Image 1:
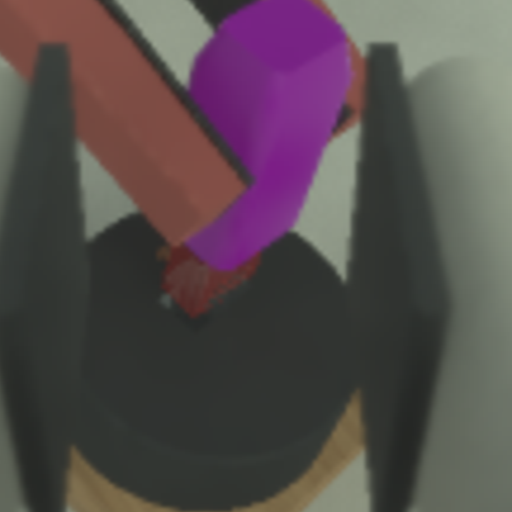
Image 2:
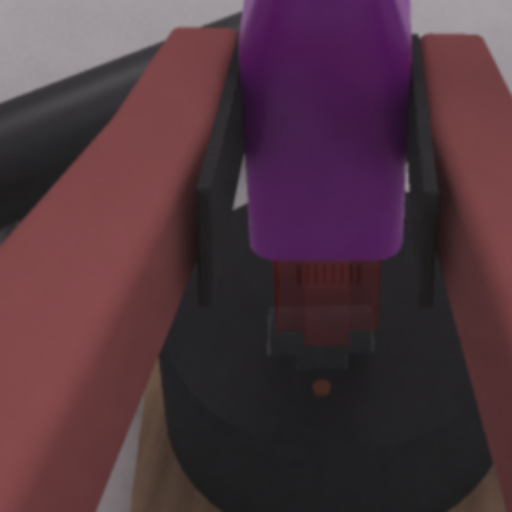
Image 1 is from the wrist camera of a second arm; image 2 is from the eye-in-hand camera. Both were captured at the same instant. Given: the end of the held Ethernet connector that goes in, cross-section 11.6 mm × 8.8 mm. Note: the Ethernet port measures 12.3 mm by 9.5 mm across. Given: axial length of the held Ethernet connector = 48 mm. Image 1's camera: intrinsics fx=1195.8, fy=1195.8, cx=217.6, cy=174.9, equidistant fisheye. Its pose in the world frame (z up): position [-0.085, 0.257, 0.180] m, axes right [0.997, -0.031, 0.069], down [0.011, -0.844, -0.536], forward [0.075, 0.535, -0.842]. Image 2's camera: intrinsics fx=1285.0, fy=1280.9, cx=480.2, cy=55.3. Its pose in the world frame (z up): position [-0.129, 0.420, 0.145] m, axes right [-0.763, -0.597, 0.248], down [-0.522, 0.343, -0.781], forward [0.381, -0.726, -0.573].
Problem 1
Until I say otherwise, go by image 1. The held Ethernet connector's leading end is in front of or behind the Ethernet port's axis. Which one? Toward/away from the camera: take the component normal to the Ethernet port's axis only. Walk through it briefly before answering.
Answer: Image 1: leading end at (207, 281), Ethernet port at (206, 292)
Image 2: leading end at (328, 309), Ethernet port at (321, 329)
Let g be the gap along the axis, d the offset away from image 1's camera, and s the offset to the right in image 1
s ≈ -0.4 mm
In image 1 it looks 1.5 mm out along the axis: 0.58 g + 0.81 d = 1.5
In image 2 it looks 2.3 mm out along the axis: 0.65 g - 0.37 d + 0.66 s = 2.3
Solving: g = 3.6 mm, d = -0.7 mm
Answer: In front
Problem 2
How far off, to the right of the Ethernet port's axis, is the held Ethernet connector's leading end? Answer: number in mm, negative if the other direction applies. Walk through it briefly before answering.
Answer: Leading end at (207, 281), Ethernet port at (206, 292)
Gap along the axis ≈ 3.5 mm
Pushed straight in, it lands at (202, 295)
Its miss has a component of 2.7 px to the left
Scale that way ≈ 7.07 px/mm
Offset = 2.7 / 7.07 = 0.4 mm
Answer: -0.4
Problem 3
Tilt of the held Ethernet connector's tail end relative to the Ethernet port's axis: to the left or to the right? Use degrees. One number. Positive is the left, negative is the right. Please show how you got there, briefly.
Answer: Leading end at (207, 281)
30 mm back along its center line: (251, 138)
If it were straight, that would be at (252, 141)
The difference has a component of 1.7 px to the left
At about 8.35 px/mm, that's 1.7 / 8.35 = 0.2 mm
Its tail end leans asin(0.2 / 30) = 0° that way
Answer: 0
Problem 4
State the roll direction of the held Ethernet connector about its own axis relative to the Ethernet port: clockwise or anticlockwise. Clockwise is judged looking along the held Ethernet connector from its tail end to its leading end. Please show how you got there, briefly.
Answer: Across its leading end, its midline runs from (185, 261) to (229, 302)
Matched to the Ethernet port, that would run from (184, 261) to (230, 301)
So it's rolled about 2° clockwise
Answer: Clockwise
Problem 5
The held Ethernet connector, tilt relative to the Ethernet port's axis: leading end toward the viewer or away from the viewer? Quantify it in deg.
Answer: 1° toward
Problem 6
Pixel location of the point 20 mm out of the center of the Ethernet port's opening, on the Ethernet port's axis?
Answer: (234, 206)
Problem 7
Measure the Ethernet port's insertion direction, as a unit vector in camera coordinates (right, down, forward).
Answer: [-0.19, 0.63, 0.76]
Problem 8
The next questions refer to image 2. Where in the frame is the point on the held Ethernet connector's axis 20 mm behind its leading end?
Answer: (327, 184)
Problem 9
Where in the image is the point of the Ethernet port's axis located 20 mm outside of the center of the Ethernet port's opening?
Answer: (321, 206)
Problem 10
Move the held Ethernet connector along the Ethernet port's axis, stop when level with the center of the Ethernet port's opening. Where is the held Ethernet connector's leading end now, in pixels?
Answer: (327, 329)
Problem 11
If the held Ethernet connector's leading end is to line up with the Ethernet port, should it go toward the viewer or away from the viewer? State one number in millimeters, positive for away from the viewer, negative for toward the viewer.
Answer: 0.0
